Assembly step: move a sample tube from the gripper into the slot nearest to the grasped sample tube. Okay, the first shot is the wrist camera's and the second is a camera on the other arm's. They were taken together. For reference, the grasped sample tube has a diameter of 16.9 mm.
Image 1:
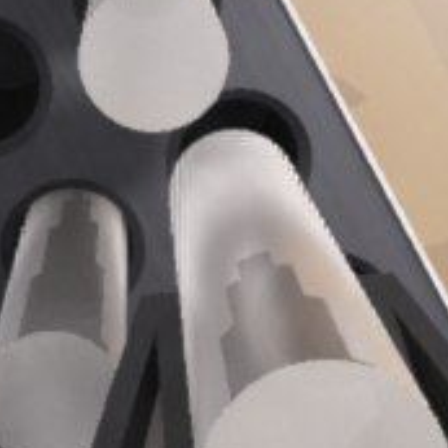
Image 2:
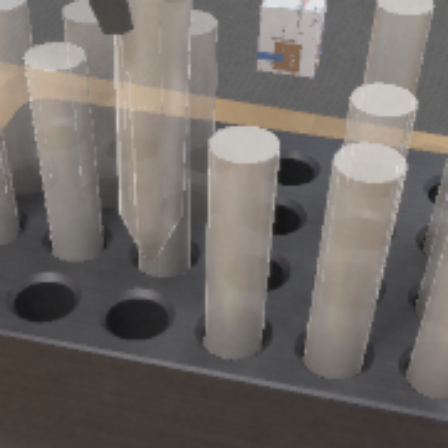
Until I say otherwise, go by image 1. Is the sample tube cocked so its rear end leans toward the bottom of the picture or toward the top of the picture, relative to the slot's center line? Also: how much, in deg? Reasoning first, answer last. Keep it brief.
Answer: Tip at x=226, y=172
50 mm back along its center line: x=254, y=258
If it were straight, that would be at x=257, y=281
The difference has a component of 22.6 px toward the top of the picture
At about 8.97 px/mm, that's 22.6 / 8.97 = 2.5 mm
Its rear end leans asin(2.5 / 50) = 3° that way, so its tip points toward the bottom of the picture
=> 3 degrees up
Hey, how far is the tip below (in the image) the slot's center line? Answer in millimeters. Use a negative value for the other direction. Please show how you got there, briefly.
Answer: Tip at x=226, y=172, slot at x=239, y=160
Gap along the axis ≈ 22.1 mm
Pushed straight in, it lands at x=217, y=138
Its miss has a component of 22.2 px toward the top of the picture
Scale that way ≈ 6.27 px/mm
Offset = 22.2 / 6.27 = 3.5 mm
=> -3.5
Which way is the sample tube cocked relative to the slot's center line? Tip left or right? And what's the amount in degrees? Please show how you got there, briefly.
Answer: Tip at x=226, y=172
50 mm back along its center line: x=254, y=258
If it were straight, that would be at x=257, y=281
The difference has a component of 3.0 px left
At about 9.31 px/mm, that's 3.0 / 9.31 = 0.3 mm
Its rear end leans asin(0.3 / 50) = 0° that way
=> 0 degrees
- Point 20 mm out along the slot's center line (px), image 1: x=249, y=192
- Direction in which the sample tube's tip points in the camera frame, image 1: [-0.01, -0.12, 0.99]
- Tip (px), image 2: x=150, y=254
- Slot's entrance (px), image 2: x=136, y=313
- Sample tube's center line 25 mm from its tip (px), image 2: x=151, y=178
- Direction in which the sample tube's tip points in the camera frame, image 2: [-0.04, 0.63, 0.77]
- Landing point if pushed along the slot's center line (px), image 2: x=153, y=313
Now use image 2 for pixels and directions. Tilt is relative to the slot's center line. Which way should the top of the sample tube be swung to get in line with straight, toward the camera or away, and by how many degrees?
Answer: Away from the camera, 2°
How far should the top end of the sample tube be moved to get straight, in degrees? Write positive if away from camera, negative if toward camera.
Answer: +2°
